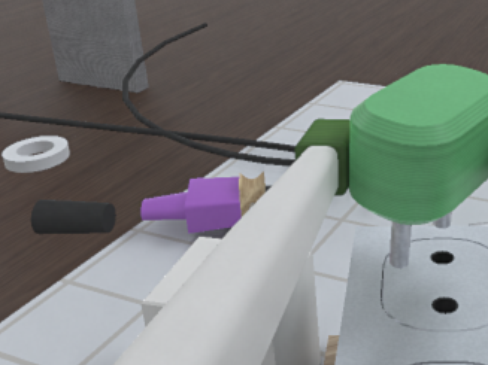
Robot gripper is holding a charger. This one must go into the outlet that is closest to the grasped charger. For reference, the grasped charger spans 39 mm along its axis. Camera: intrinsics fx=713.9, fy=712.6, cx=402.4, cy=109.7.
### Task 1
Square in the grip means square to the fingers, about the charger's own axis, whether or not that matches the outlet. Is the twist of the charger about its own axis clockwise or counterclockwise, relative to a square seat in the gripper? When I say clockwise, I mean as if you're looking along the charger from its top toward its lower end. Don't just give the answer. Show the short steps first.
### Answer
Across its lower end, its midline runs from (413, 240) to (428, 246)
Square in the fingers, that would run from (412, 242) to (430, 244)
So it's rolled about 28° clockwise
Answer: Clockwise
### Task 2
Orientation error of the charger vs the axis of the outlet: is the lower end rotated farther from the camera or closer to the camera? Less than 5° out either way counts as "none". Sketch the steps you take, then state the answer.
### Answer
Lower end at (421, 243)
30 mm back along its center line: (430, 128)
If it were straight, that would be at (420, 125)
The difference has a component of 2.5 px closer to the camera
At about 1.87 px/mm, that's 2.5 / 1.87 = 1.3 mm
Its top leans asin(1.3 / 30) = 2° that way, so its lower end points farther from the camera
Answer: none
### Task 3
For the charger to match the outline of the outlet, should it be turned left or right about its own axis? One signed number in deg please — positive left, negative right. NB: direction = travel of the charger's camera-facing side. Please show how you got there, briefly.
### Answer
Across its lower end, its midline runs from (413, 240) to (428, 246)
Matched to the outlet, that would run from (412, 242) to (430, 244)
So it's rolled about 32° left
Answer: -32
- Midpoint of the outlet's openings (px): (443, 280)
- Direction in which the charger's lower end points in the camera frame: [-0.05, 0.90, 0.43]
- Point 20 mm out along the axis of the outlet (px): (444, 207)
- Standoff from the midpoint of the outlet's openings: 11.2 mm
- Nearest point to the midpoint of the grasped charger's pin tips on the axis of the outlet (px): (443, 240)
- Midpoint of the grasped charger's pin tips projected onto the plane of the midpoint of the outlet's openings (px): (421, 283)
